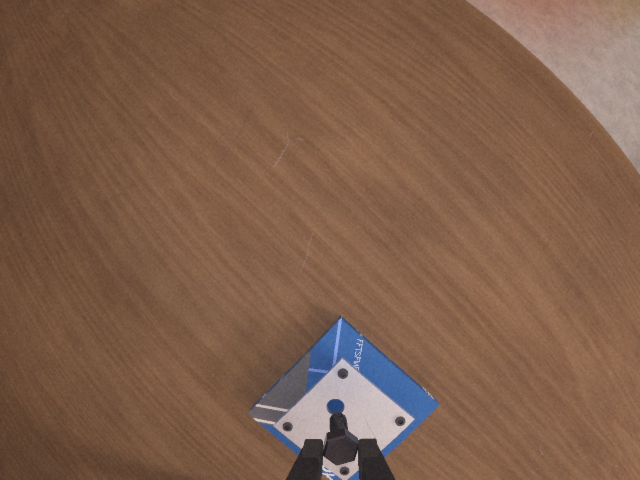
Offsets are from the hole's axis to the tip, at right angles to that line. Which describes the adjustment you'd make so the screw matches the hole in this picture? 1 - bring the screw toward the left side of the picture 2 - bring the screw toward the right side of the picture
1
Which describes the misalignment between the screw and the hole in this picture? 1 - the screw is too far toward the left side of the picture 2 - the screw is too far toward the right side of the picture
2
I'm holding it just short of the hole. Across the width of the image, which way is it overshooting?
To the right.
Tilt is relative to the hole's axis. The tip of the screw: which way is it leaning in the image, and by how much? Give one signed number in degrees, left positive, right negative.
2°
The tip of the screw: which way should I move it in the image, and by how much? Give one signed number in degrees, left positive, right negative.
-2°
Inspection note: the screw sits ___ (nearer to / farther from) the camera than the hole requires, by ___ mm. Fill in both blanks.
Nearer to, 2.4 mm
